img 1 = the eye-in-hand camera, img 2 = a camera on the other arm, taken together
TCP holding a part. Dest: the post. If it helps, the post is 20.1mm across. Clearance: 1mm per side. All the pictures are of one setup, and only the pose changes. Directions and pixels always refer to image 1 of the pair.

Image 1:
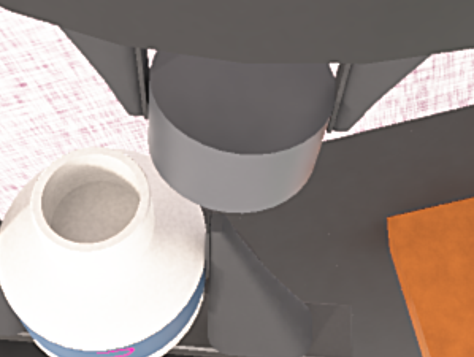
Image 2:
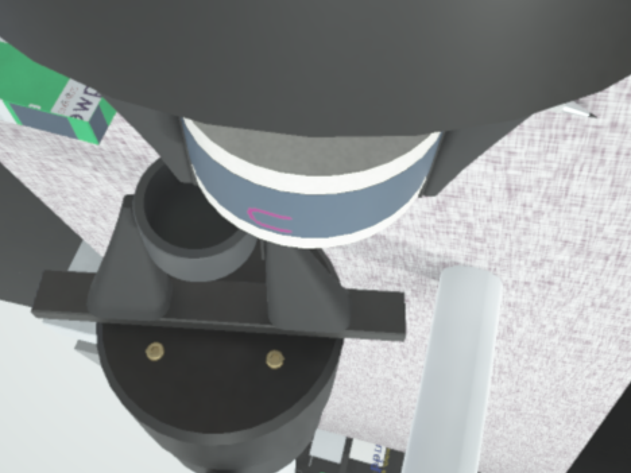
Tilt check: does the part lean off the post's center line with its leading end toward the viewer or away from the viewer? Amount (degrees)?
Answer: 5 deg toward
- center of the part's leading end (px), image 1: (232, 140)
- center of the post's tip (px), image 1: (90, 197)

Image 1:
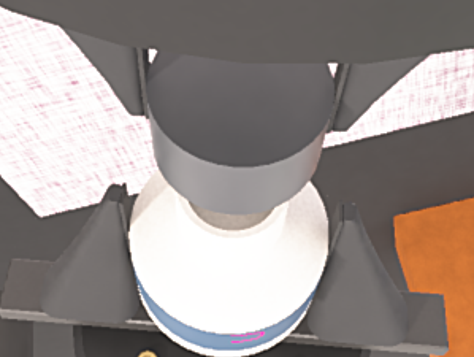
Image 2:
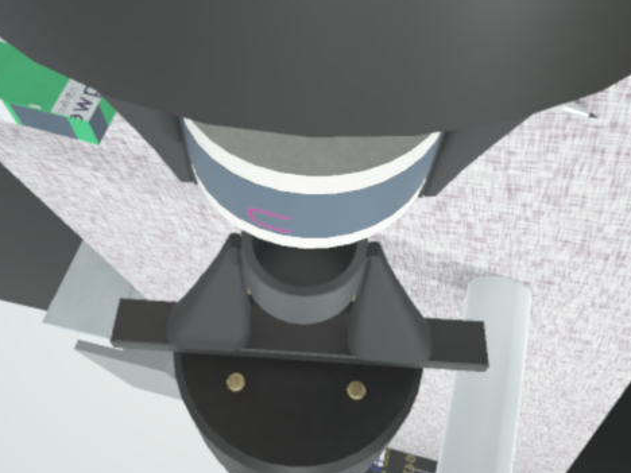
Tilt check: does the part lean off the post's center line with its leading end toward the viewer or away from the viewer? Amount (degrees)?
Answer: 0 deg
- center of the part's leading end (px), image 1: (236, 138)
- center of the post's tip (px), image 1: (232, 187)

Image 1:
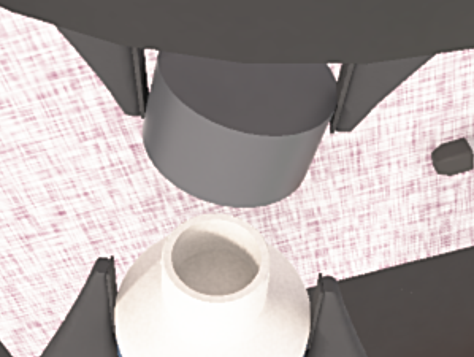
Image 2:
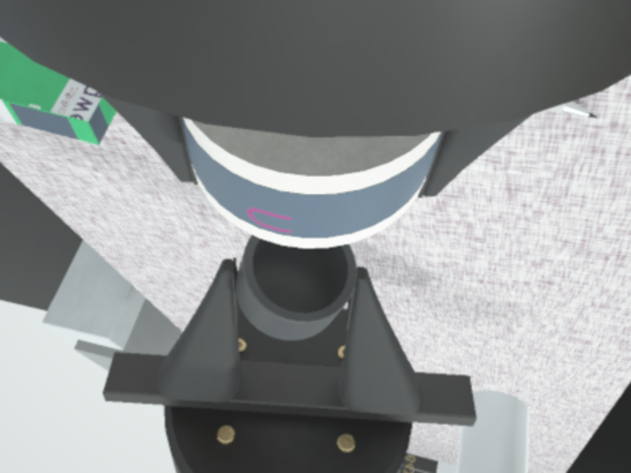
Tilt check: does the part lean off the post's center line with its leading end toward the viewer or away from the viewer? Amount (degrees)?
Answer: 3 deg toward
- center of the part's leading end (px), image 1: (226, 142)
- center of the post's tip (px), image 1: (216, 256)
